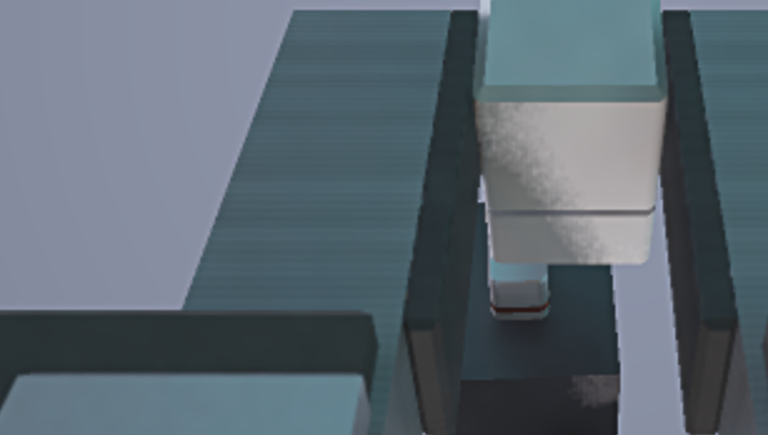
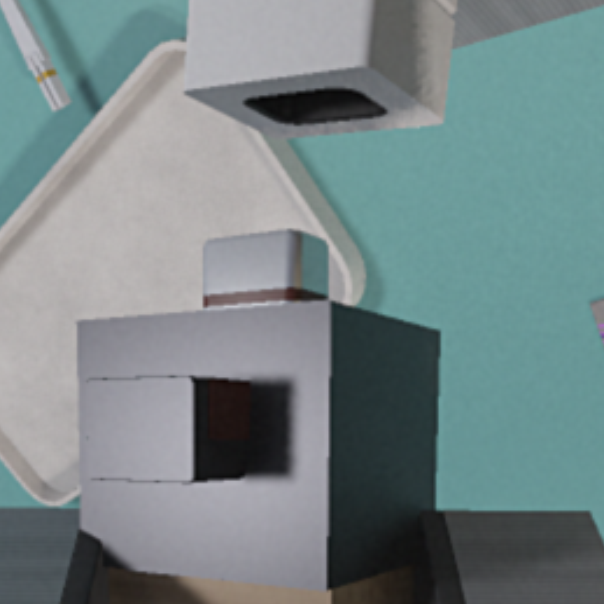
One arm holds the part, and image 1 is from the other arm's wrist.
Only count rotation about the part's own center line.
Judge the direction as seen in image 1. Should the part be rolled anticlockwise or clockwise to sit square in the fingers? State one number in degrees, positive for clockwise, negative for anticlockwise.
-32

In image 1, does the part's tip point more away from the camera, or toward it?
Toward

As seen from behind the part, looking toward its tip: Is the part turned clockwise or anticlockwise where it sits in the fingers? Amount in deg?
32° anticlockwise

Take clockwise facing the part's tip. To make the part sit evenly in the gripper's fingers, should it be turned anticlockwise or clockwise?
Anticlockwise
